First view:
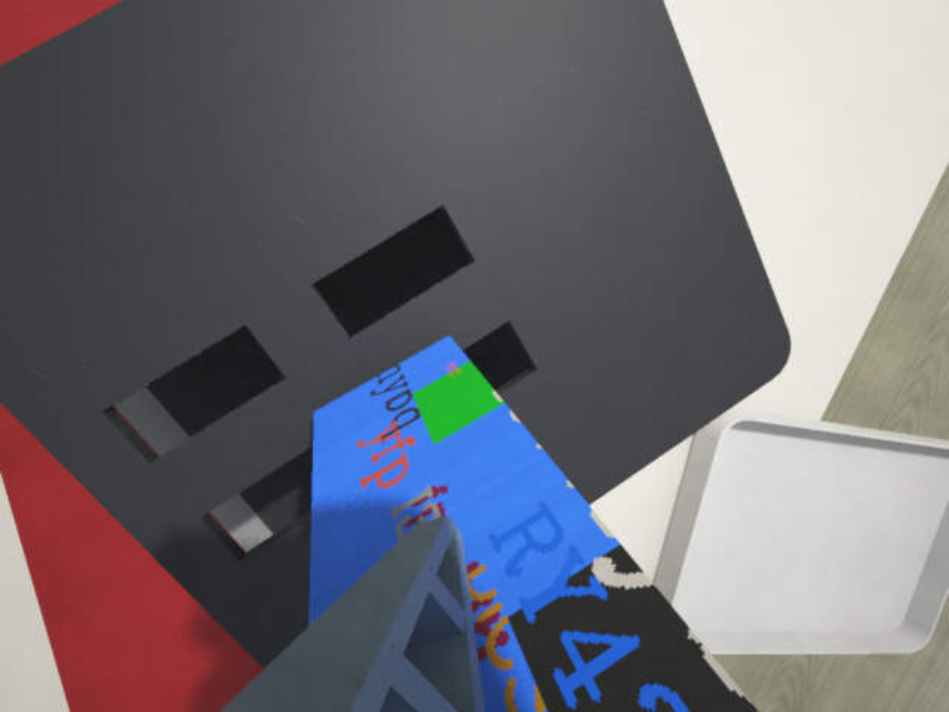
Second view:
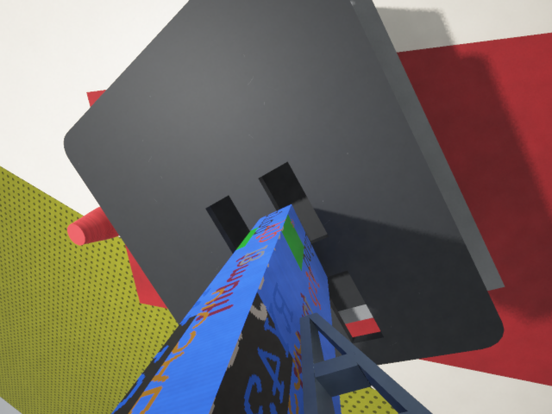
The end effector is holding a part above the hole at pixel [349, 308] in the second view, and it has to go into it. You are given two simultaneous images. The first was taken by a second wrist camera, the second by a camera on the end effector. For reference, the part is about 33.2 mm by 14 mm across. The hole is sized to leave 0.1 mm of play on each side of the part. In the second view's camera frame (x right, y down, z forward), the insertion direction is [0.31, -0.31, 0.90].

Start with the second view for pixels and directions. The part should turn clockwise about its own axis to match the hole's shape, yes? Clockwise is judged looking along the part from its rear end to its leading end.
no
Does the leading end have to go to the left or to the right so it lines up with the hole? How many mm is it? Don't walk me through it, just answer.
right, 28.1 mm
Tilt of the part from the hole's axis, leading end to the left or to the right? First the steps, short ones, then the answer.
Leading end at [294, 247]
50 mm back along its center line: [277, 329]
If it were straight, that would be at [240, 341]
The difference has a component of 33.6 px to the right
At about 4.37 px/mm, that's 33.6 / 4.37 = 7.7 mm
Its rear end leans asin(7.7 / 50) = 9° that way, so its leading end points to the left
Answer: left
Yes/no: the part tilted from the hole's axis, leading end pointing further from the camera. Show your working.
Leading end at [294, 247]
50 mm back along its center line: [277, 329]
If it were straight, that would be at [240, 341]
The difference has a component of 22.0 px nearer to the camera
At about 3.29 px/mm, that's 22.0 / 3.29 = 6.7 mm
Its rear end leans asin(6.7 / 50) = 8° that way, so its leading end points further from the camera
Answer: yes
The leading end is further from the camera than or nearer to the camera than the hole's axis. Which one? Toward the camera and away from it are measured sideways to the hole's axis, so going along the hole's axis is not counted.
nearer
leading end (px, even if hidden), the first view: [397, 394]
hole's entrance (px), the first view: [284, 499]
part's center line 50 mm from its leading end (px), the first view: [457, 562]
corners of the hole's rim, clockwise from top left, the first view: [199, 518], [329, 435], [364, 481], [240, 562]
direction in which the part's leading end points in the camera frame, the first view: [-0.30, -0.35, 0.89]
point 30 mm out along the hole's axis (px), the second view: [344, 370]
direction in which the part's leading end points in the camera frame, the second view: [0.14, -0.22, 0.97]
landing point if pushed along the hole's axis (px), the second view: [295, 244]
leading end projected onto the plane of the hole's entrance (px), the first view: [397, 392]
